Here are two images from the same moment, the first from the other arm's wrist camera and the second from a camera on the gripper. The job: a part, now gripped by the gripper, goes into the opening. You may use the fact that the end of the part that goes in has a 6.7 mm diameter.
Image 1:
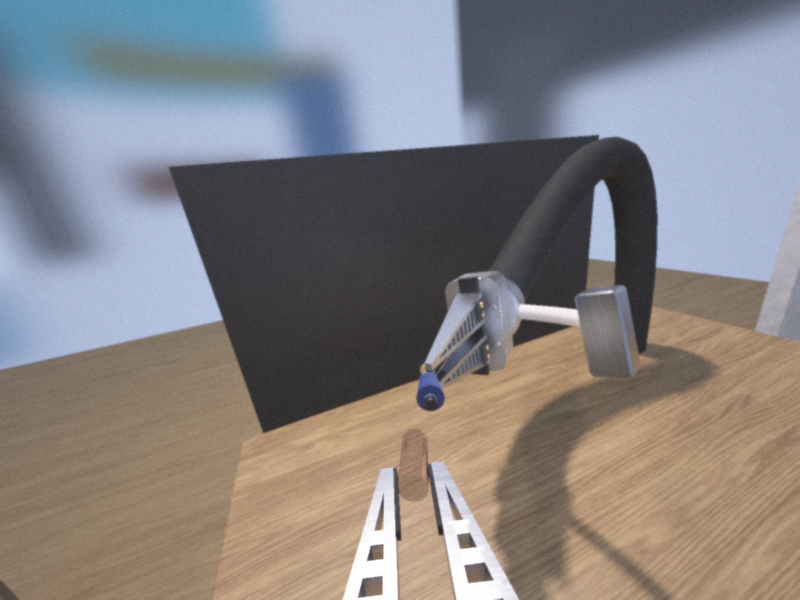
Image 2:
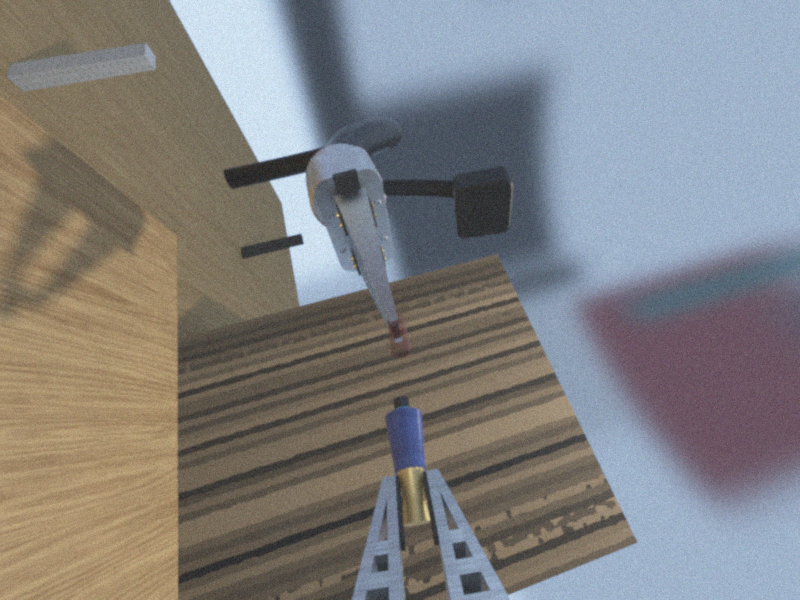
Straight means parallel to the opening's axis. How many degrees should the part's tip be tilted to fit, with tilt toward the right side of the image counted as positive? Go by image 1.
-2°
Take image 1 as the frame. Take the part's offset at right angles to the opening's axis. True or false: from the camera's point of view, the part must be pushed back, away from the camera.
False
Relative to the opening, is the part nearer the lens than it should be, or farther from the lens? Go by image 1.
Farther
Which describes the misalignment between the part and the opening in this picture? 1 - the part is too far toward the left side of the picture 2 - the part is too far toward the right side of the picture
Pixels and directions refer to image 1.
2
